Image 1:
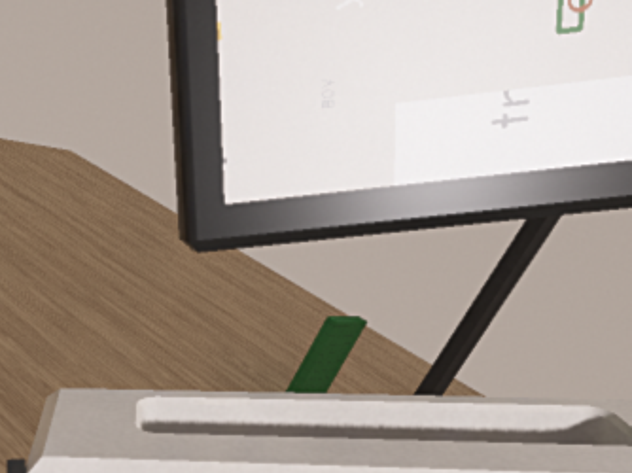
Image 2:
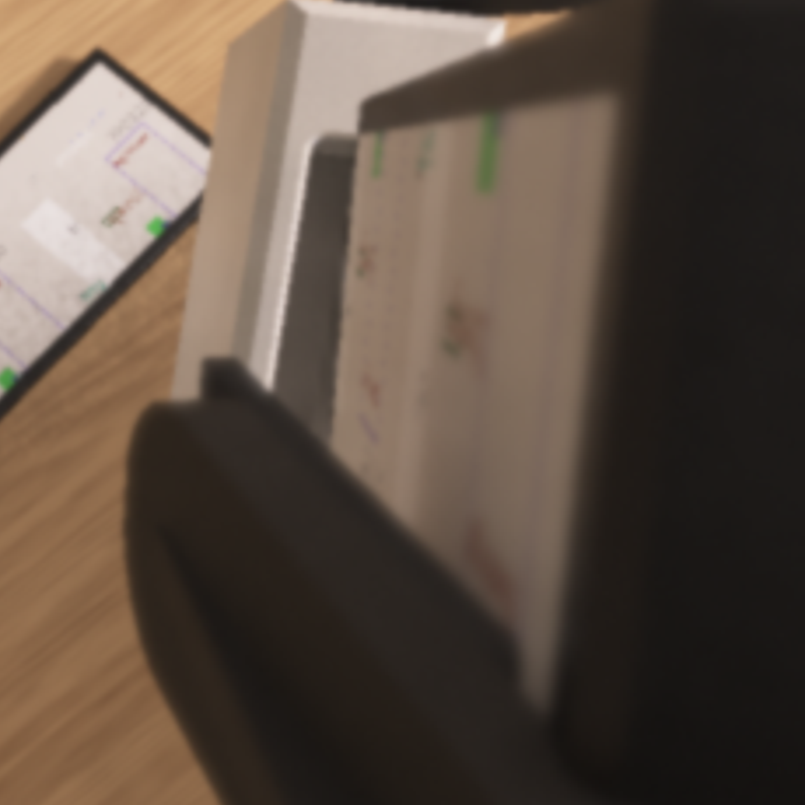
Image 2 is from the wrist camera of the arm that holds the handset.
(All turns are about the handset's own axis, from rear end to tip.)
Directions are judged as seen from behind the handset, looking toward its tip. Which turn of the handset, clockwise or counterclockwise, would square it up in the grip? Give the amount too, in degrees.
5° counterclockwise

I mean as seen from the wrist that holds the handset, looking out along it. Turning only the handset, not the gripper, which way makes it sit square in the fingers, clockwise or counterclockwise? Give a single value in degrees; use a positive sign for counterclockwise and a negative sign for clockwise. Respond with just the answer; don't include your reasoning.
5

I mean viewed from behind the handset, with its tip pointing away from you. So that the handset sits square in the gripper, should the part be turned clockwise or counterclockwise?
counterclockwise
